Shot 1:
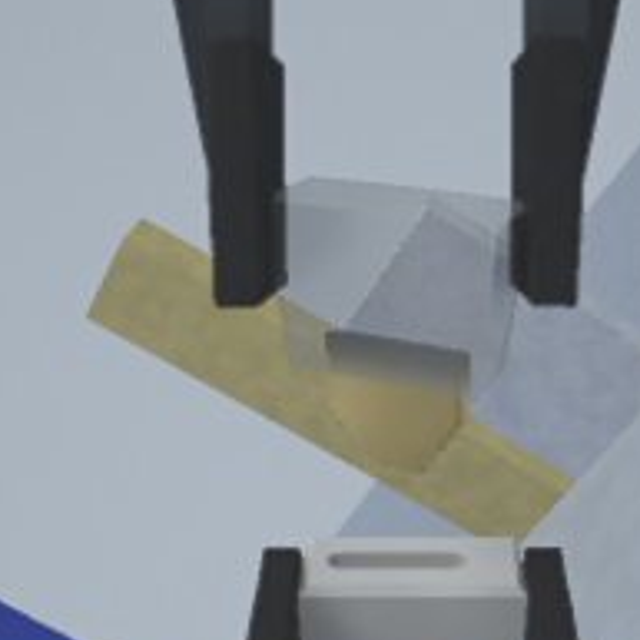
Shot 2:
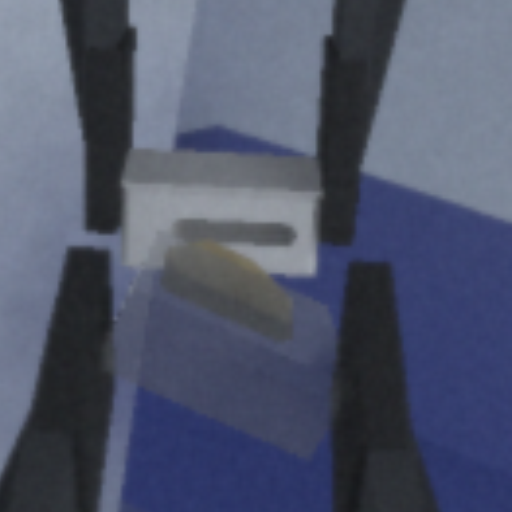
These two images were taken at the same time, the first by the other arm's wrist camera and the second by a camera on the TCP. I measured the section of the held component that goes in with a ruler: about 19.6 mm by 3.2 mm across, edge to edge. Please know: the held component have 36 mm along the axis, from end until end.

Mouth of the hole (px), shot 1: (396, 560)
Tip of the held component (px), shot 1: (397, 466)
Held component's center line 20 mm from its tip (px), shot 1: (396, 327)
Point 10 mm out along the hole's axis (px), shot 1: (396, 500)
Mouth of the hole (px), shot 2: (233, 232)
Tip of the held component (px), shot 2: (230, 254)
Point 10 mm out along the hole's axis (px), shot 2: (232, 260)
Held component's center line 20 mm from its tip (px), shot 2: (227, 315)
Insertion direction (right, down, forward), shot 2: [0.03, -0.47, 0.88]
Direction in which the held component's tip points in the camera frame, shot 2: [0.03, -0.44, 0.90]
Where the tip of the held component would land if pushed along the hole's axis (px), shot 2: (233, 203)
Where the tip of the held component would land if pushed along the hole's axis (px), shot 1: (398, 580)
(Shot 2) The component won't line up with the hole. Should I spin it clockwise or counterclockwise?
Spin it 23.9° counterclockwise.
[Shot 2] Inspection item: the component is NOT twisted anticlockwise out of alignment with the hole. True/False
True
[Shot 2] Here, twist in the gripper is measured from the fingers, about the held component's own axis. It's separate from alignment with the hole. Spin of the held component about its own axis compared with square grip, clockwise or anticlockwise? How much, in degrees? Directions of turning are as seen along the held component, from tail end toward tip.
Clockwise, 23.9 deg
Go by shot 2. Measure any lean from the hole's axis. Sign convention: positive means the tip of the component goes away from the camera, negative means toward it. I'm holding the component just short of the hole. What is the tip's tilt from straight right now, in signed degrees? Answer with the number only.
2.4
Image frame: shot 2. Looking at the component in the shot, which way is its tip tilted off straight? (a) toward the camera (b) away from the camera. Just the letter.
b
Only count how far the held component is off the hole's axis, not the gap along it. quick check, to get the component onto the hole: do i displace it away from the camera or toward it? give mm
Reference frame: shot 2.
away from the camera, 5 mm
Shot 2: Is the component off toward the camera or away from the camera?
toward the camera
